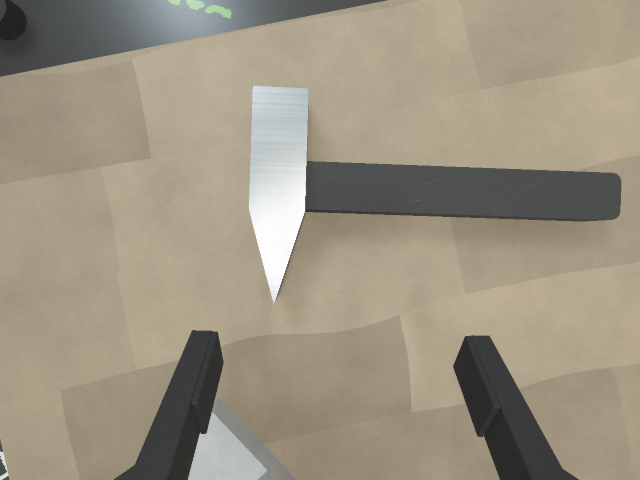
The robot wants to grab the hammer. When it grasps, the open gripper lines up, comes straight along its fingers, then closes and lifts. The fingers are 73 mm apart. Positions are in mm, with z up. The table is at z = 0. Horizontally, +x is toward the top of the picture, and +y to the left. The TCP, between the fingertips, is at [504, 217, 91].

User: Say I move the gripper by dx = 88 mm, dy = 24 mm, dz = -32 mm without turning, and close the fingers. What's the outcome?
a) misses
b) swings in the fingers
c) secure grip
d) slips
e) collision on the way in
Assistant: a

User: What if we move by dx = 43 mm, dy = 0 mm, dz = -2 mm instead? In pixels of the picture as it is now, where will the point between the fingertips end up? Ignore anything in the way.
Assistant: [340, 210]

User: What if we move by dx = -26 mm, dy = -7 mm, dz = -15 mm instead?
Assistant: [358, 409]

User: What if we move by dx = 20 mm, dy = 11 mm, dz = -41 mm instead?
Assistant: [306, 271]

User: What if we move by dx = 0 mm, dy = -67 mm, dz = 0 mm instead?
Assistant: [554, 347]

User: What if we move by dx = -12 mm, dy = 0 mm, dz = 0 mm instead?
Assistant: [340, 386]

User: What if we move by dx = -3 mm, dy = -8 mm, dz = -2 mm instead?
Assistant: [365, 356]

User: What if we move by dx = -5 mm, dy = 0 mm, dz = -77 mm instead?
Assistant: [328, 312]

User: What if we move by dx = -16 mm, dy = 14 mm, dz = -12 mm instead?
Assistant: [298, 385]
